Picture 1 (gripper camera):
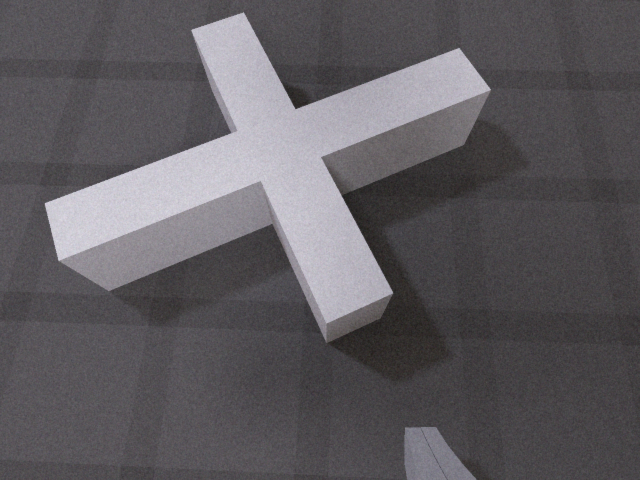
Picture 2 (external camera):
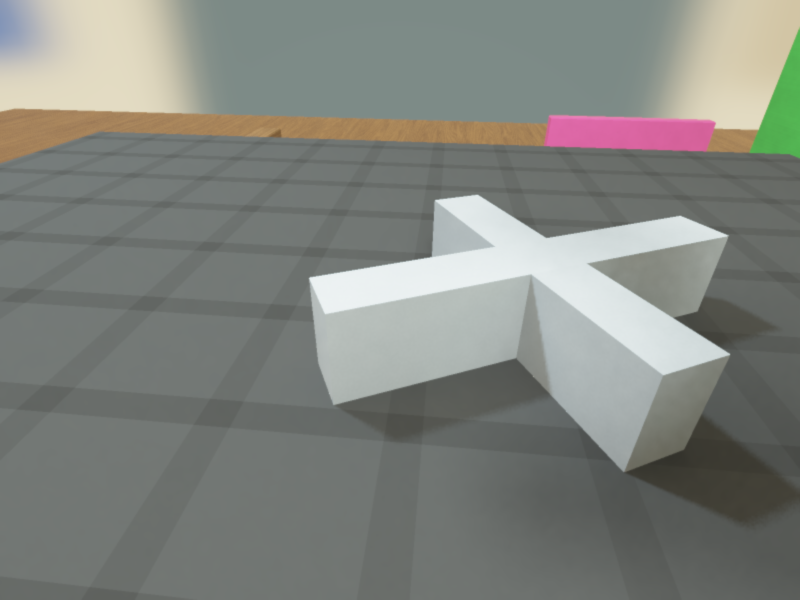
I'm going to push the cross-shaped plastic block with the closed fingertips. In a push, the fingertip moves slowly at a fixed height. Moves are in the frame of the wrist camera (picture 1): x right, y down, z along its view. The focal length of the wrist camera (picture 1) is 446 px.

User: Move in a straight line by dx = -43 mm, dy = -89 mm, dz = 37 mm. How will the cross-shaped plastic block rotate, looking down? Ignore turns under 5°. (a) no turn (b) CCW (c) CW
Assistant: a

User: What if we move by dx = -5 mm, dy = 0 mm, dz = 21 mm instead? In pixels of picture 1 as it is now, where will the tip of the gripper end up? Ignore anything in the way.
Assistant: [390, 415]

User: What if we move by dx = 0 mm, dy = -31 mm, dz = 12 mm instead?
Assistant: [410, 330]
